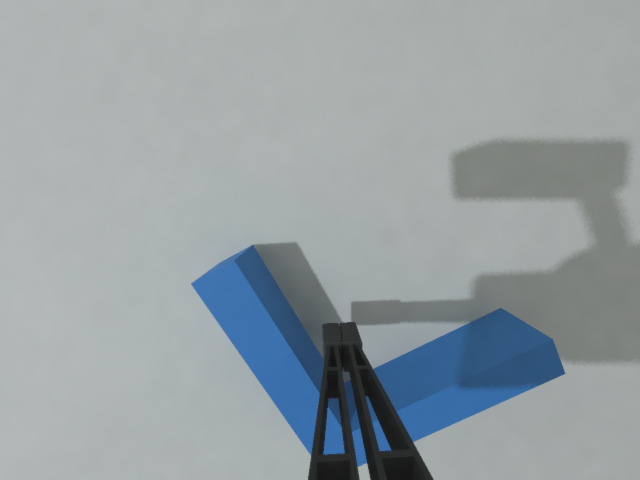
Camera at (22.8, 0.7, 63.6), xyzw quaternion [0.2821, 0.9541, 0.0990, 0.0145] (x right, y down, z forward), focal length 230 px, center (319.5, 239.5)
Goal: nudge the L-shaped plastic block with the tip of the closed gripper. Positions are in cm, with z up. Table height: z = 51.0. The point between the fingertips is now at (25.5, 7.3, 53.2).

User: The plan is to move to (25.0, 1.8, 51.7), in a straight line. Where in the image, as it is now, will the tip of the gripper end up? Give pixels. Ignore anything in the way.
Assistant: (289, 235)

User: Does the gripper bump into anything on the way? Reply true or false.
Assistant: false
